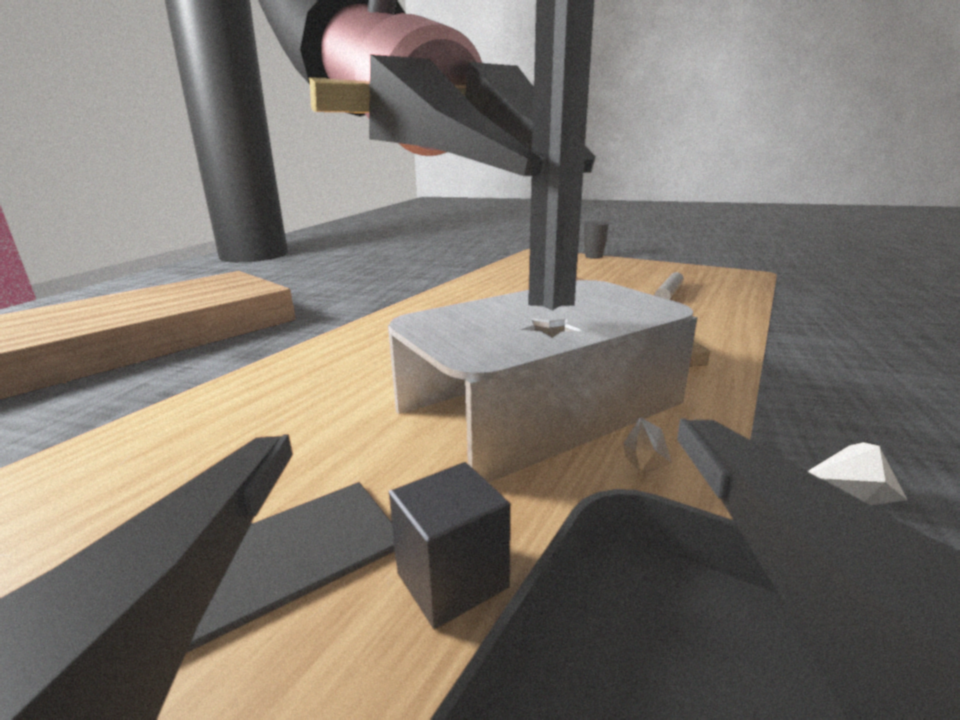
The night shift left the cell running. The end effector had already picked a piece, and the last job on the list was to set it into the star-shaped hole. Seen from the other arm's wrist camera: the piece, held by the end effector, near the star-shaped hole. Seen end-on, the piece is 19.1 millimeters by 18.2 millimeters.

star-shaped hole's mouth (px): x=550, y=326
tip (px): x=550, y=303
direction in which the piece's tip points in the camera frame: [0.01, 0.92, 0.40]
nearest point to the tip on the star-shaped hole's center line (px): x=551, y=303
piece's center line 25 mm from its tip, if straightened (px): x=553, y=242
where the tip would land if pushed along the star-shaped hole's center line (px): x=549, y=326

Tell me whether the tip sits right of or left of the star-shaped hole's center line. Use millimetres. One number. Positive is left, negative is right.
0.1

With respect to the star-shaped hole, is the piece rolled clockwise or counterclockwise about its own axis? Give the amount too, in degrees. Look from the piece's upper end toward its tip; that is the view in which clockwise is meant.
0°
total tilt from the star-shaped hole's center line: 0°
